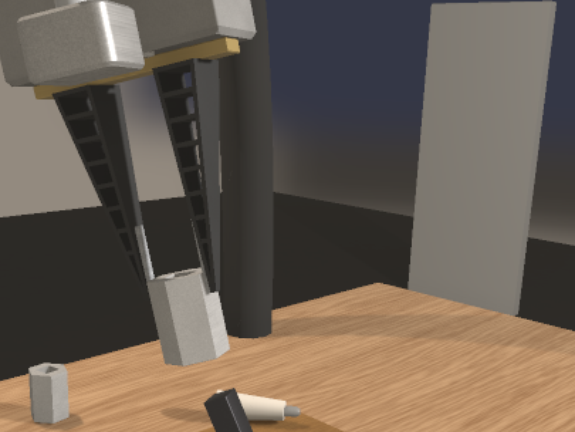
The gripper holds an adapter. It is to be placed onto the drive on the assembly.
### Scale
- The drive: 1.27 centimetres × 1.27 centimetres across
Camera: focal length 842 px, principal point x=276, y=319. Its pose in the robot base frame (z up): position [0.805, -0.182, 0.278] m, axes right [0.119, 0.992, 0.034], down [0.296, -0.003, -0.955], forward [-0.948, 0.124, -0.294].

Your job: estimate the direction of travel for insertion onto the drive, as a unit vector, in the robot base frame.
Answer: [0.19, 0.38, -0.90]

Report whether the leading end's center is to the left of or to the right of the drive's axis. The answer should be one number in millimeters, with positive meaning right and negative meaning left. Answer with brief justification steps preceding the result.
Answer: Leading end at x=197, y=356, drive at x=219, y=395
Gap along the axis ≈ 21.7 mm
Pushed straight on, it lands at x=215, y=398
Its miss has a component of 4.8 px left
Scale that way ≈ 2.11 px/mm
Offset = 4.8 / 2.11 = 2.3 mm
Final answer: -2.3

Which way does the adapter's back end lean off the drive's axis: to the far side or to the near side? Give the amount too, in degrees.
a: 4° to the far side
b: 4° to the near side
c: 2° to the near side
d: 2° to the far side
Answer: b

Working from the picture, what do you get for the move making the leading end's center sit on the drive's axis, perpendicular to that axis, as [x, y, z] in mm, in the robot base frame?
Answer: [-2.8, 2.1, 0.3]

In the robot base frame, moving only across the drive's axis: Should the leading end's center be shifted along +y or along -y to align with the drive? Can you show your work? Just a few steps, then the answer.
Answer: Move right ≈ 2.3 mm, along [-0.10, 0.92, 0.37]
Move to the far side ≈ 2.7 mm, along [-0.98, -0.02, -0.21]
y: 2.3 × 0.92 + 2.7 × -0.02 = 2.1 mm
Final answer: +y
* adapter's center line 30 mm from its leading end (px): x=184, y=295
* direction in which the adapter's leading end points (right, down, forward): [0.19, 0.96, 0.19]
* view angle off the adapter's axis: 78°
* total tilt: 11°
